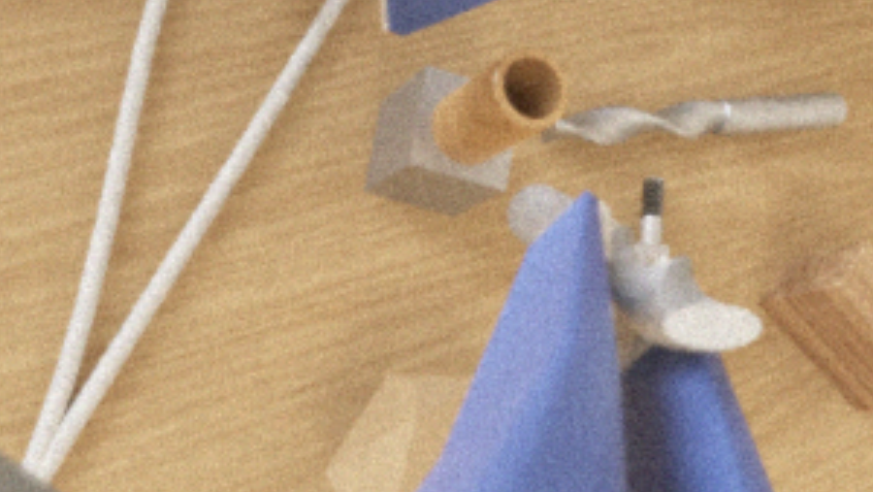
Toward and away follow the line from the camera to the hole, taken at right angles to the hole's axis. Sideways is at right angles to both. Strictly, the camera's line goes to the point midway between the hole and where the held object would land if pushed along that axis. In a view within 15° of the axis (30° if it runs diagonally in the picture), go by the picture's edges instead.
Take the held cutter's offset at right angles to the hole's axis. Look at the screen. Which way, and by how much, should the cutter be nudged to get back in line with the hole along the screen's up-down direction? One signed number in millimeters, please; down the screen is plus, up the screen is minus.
-20.8 mm

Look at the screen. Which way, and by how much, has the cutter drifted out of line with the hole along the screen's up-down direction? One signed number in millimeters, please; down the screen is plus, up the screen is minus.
+20.8 mm

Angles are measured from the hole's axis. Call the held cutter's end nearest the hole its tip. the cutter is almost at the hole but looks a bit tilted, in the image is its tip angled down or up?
its tip is angled up.

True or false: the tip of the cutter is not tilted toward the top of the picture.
False

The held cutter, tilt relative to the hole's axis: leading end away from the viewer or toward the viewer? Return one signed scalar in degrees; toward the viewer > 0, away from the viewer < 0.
-22

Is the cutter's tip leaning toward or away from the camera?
It's leaning away from the camera.

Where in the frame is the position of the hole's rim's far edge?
(557,75)

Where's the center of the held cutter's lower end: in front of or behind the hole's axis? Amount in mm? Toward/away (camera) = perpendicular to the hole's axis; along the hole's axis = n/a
in front, 26.9 mm

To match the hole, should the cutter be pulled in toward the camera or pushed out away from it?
Pushed out

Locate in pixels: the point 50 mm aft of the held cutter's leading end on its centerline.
(607,259)

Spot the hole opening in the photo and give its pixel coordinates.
(532,87)

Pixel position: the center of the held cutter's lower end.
(536,214)

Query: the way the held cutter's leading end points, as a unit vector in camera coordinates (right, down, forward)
[-0.23, -0.10, 0.97]

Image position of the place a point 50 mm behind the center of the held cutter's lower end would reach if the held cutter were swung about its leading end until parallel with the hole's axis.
(696,145)

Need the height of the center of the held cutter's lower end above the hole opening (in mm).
26.1 mm

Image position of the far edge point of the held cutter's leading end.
(558,203)

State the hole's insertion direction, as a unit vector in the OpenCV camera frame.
[-0.48, 0.21, 0.85]

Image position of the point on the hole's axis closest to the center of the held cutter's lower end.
(596,48)

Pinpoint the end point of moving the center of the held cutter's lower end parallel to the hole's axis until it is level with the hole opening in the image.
(474,240)
